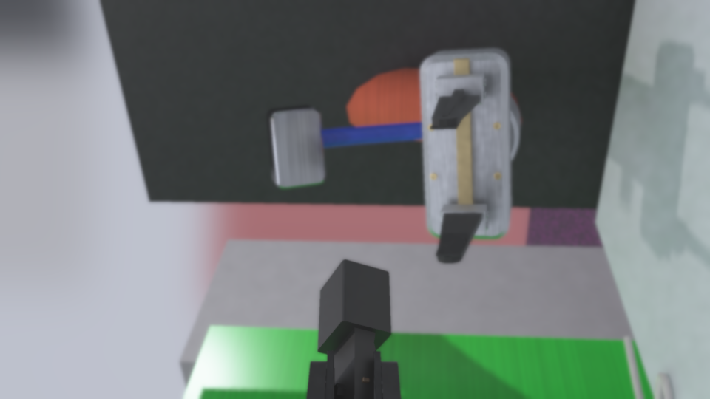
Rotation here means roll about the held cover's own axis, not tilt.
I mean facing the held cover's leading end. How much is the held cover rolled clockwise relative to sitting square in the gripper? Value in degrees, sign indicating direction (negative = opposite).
-25
